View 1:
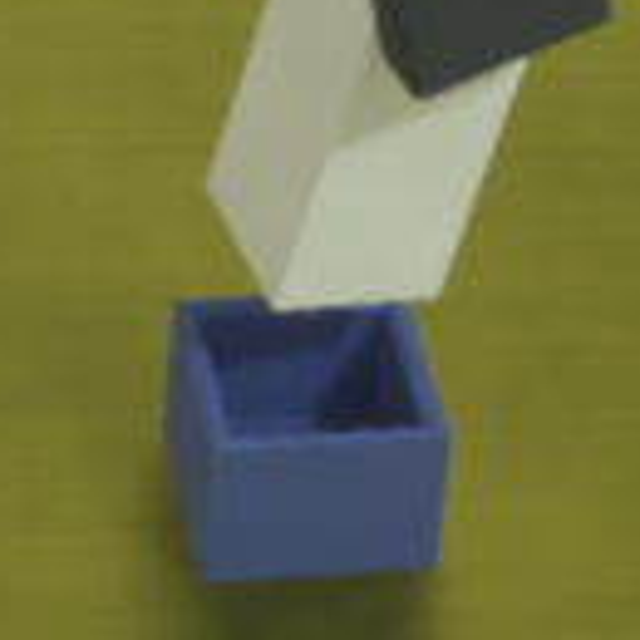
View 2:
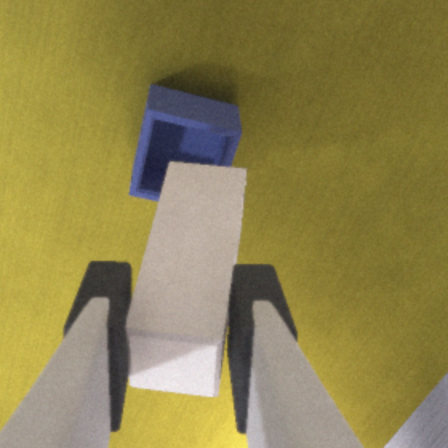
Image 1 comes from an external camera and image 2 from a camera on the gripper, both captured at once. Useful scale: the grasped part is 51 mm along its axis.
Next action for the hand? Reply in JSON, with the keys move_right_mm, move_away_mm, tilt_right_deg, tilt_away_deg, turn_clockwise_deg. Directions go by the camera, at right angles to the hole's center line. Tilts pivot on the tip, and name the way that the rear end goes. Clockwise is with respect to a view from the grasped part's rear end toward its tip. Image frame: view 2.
{"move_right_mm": -5.5, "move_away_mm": -2.9, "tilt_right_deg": 8, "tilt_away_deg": -8, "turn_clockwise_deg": 13}
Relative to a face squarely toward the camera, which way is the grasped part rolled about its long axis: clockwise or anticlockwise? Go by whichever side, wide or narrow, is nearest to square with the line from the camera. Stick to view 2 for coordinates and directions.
anticlockwise
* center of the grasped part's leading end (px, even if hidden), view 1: x=318, y=247
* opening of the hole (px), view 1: x=309, y=367
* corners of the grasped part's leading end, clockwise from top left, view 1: x=215, y=197, x=358, y=187, x=422, y=298, x=276, y=310
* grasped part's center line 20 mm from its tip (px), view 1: x=375, y=87
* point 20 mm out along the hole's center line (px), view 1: x=325, y=195
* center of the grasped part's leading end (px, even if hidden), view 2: x=207, y=194
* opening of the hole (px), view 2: x=183, y=164
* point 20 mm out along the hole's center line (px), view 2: x=182, y=206
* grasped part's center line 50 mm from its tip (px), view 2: x=174, y=361
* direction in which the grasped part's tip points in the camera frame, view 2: [0.15, -0.76, 0.64]
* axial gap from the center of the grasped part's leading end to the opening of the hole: 9.4 mm
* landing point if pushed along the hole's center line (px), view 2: x=206, y=175
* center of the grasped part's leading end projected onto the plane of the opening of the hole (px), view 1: x=311, y=326
